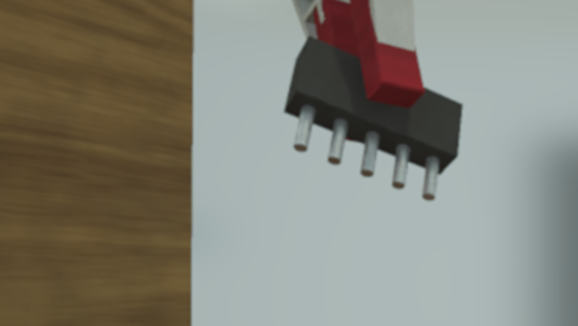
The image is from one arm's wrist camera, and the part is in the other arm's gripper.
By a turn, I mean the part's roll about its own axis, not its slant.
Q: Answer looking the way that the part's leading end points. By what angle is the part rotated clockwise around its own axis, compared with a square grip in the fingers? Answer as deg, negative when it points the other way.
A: 5

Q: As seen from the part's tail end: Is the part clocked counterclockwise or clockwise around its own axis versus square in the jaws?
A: Clockwise

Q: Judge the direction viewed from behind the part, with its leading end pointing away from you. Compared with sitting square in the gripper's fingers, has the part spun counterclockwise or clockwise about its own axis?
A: Clockwise

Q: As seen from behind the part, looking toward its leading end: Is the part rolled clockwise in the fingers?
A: Yes
